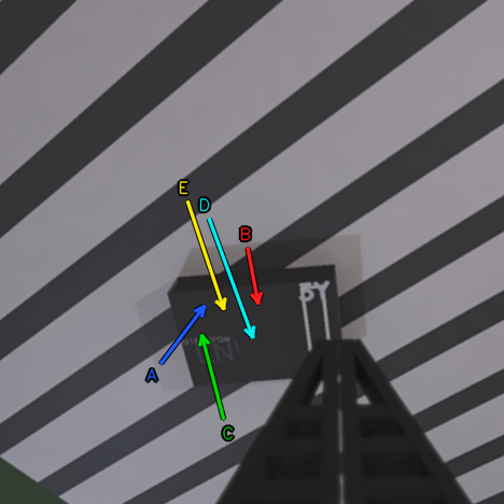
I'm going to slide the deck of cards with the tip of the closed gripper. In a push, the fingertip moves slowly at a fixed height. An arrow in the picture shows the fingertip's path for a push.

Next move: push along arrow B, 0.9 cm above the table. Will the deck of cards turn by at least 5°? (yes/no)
no
